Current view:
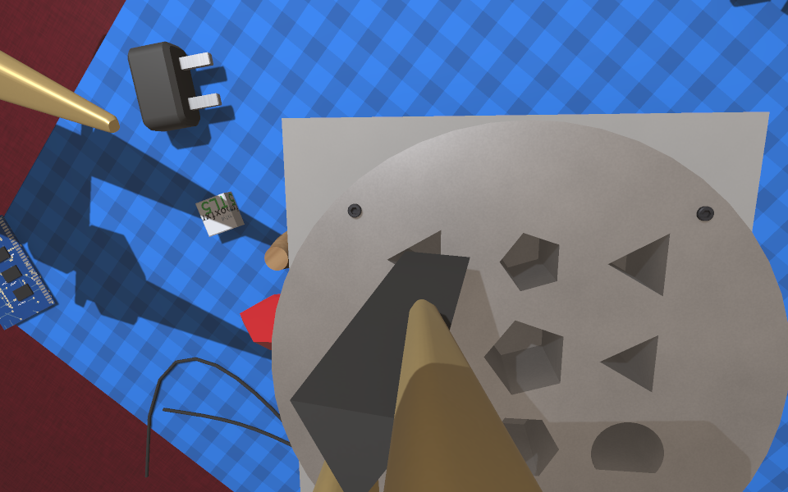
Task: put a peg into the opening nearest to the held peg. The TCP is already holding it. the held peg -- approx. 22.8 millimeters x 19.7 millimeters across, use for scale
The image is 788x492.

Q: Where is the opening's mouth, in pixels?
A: [422, 260]

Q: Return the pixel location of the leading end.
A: [436, 271]

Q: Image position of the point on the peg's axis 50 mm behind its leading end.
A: [407, 333]

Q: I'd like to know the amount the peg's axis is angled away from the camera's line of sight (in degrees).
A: 20 degrees

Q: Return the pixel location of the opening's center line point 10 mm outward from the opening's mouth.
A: [421, 266]

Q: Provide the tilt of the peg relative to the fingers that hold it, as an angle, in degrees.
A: 14 degrees

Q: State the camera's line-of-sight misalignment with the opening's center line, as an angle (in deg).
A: 13 degrees

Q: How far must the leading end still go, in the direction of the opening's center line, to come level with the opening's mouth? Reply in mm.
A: Hard to tell when looking along the axis: roughly 1 to 20 mm. A side view would help.

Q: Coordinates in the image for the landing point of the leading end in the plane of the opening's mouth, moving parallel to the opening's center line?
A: [436, 265]

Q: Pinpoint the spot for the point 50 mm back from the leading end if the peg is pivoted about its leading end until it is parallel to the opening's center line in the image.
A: [431, 322]

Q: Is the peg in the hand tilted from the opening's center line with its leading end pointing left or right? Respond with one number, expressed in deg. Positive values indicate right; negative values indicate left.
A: 7

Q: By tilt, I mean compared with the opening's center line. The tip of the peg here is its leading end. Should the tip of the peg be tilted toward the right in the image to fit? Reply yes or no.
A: no

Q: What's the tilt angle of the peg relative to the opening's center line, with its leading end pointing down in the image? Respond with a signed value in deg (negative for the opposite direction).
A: -4

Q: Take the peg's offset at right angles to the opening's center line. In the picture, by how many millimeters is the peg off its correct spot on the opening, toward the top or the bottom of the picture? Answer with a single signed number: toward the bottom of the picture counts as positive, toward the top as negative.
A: +1.7 mm

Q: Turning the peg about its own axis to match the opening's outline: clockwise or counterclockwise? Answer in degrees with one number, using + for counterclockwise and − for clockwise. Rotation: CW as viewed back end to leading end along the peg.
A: 33

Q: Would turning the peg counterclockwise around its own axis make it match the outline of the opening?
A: yes
